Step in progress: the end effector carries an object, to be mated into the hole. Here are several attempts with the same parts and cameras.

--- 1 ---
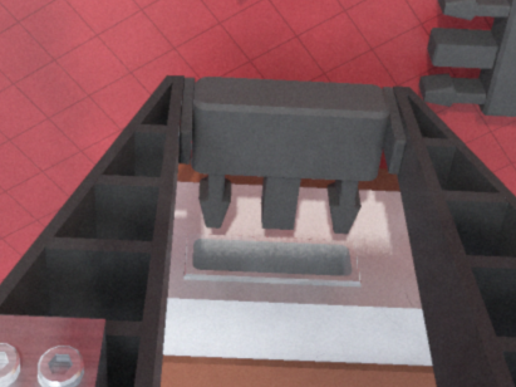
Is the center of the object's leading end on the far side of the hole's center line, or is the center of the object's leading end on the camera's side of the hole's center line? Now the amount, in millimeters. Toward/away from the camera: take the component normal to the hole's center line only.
0.0 mm
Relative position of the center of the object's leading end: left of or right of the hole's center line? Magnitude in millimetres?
0.0 mm

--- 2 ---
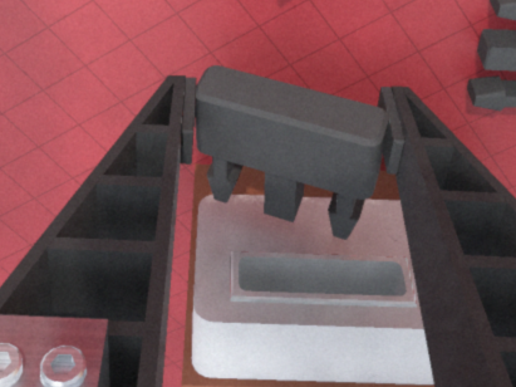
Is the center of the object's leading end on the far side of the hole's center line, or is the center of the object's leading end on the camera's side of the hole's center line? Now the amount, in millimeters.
11.5 mm to the far side
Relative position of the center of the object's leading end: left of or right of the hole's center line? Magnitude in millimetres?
10.7 mm left

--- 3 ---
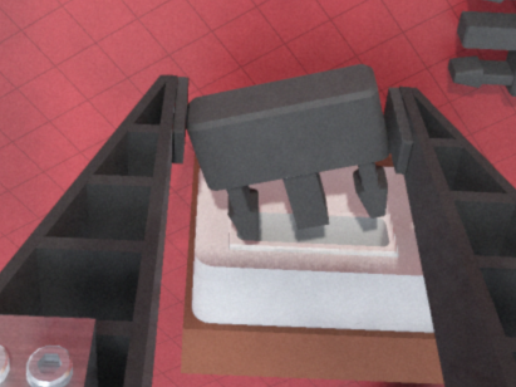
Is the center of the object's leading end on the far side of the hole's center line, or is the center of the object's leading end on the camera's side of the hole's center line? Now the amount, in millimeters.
9.5 mm to the camera's side
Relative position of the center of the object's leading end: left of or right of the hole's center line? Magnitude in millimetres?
0.4 mm left
